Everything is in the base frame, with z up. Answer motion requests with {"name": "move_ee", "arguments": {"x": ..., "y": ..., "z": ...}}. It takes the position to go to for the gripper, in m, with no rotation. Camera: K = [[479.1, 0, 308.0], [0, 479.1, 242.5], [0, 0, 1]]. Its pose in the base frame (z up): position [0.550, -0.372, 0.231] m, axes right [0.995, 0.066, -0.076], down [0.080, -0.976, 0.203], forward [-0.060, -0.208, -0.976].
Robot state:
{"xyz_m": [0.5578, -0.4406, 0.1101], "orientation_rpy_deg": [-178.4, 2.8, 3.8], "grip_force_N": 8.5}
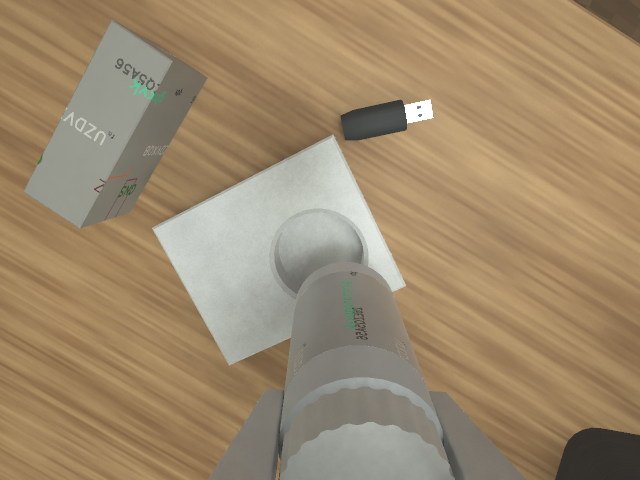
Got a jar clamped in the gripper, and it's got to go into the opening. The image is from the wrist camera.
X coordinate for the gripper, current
0.5578 m
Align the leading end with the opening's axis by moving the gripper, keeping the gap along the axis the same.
{"name": "move_ee", "arguments": {"x": 0.5451, "y": -0.4291, "z": 0.1101}}
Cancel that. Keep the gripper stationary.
{"name": "move_ee", "arguments": {"x": 0.5578, "y": -0.4406, "z": 0.1101}}
